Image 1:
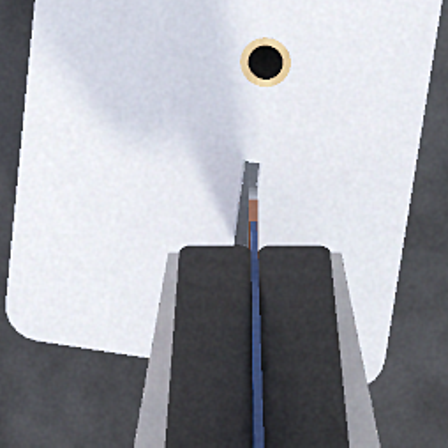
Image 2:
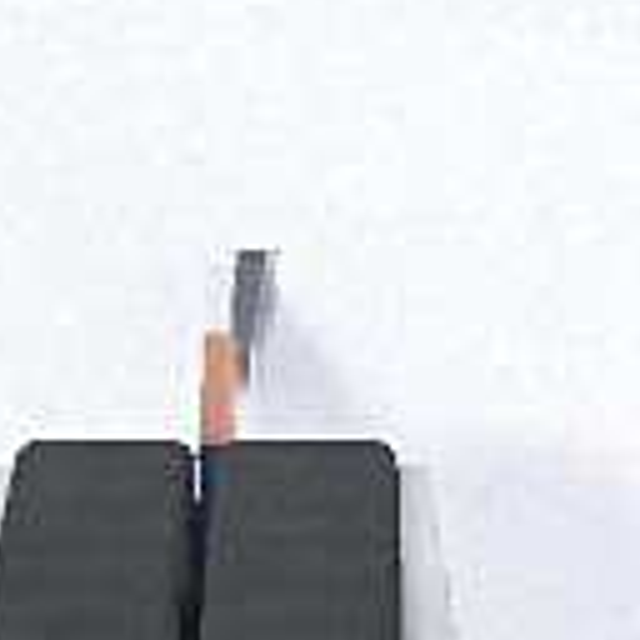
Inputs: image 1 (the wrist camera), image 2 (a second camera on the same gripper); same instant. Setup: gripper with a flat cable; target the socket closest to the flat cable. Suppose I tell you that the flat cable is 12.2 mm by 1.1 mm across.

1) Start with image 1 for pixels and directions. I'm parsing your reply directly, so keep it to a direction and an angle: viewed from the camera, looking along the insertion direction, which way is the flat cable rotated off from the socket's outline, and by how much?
counterclockwise 7.2°
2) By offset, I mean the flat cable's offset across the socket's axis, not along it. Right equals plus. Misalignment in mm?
1 mm
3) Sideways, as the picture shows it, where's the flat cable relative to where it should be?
Too far right
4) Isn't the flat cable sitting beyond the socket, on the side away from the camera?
Yes
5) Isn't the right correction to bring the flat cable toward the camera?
Yes
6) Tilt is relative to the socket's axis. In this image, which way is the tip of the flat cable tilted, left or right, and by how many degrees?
Left, 3.5 degrees
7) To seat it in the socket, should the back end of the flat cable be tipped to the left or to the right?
left
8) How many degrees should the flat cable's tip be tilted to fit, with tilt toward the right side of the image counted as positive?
3.5°
